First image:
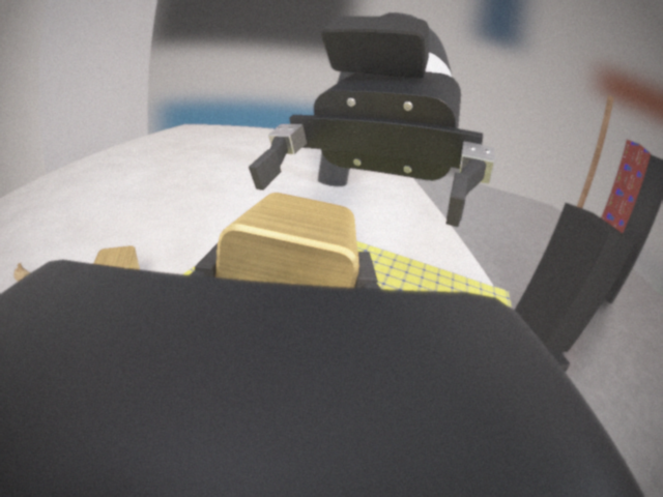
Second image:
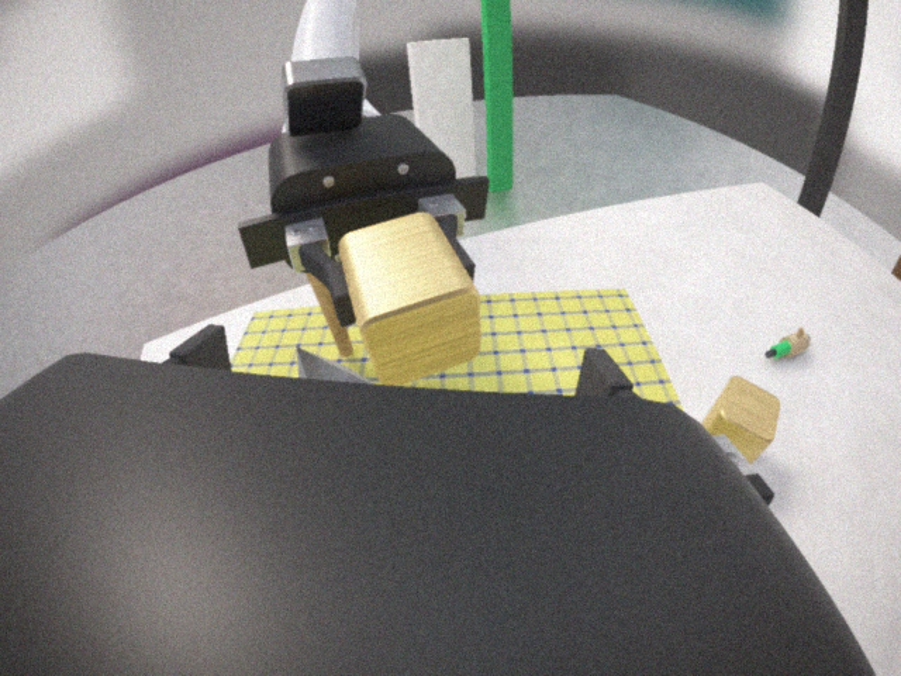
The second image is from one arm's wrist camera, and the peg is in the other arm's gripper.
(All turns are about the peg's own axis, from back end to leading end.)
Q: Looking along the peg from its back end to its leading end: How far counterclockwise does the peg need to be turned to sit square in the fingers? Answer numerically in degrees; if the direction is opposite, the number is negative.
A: 8.3
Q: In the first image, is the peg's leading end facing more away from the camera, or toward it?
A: away
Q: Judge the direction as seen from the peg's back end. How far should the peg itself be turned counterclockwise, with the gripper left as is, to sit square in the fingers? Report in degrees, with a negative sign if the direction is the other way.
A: 8.3
